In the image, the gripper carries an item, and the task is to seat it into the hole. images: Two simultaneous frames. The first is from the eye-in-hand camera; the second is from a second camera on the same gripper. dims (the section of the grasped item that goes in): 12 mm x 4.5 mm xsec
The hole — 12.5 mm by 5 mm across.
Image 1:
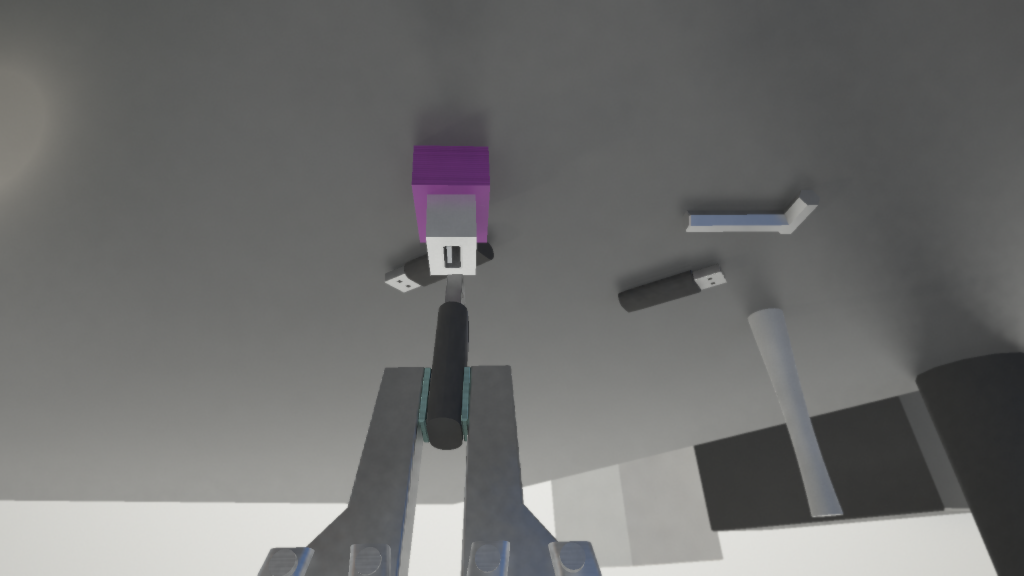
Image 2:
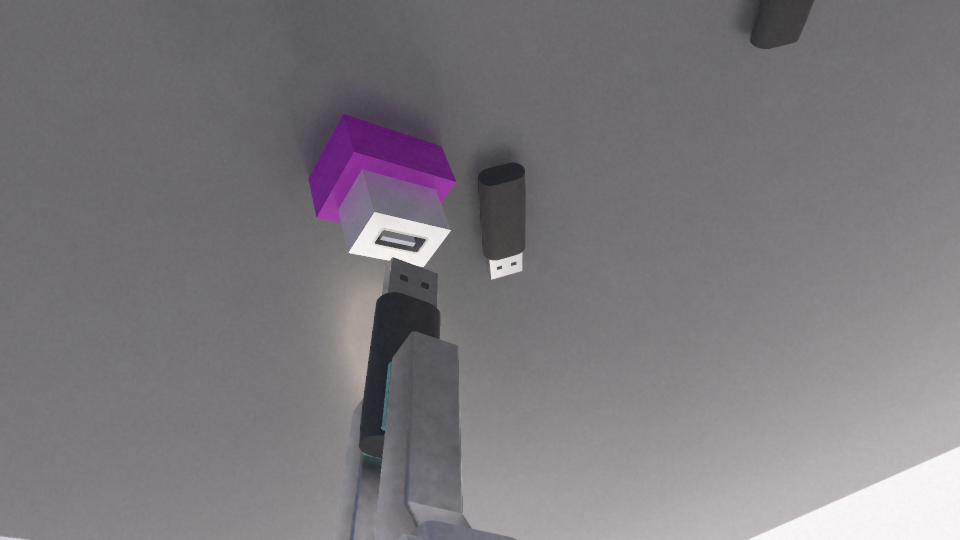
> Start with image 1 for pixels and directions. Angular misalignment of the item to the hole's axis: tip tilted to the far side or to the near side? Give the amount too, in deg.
17.4° to the far side
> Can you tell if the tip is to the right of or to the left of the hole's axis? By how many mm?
1 mm right
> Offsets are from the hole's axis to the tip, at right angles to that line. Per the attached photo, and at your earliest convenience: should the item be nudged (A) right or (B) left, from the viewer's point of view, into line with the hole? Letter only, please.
B
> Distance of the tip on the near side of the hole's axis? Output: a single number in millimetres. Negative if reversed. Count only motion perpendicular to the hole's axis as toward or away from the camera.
1
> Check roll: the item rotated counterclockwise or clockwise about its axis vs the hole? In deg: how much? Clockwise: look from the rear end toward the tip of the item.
4.0° counterclockwise
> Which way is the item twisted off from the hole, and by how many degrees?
Counterclockwise, 4.0°
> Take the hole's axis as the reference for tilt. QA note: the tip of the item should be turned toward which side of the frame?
Left
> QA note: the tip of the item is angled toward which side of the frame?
Right
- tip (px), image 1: (456, 288)
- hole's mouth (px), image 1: (452, 257)
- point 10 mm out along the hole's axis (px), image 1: (452, 286)
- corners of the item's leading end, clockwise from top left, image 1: (447, 273), (463, 273), (465, 302), (450, 302)
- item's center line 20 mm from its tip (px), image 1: (452, 341)
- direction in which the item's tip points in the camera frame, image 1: [-0.02, -0.70, 0.72]
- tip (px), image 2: (411, 270)
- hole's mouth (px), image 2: (400, 241)
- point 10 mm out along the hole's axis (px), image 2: (409, 271)
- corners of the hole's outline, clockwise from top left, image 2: (383, 229), (426, 239), (417, 252), (373, 243)
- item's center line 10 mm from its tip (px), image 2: (409, 301)
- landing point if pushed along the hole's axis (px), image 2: (401, 237)
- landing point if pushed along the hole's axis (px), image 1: (456, 256)
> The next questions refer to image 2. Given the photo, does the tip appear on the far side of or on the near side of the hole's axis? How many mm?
1 mm to the near side
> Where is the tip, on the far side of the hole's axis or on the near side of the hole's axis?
near side
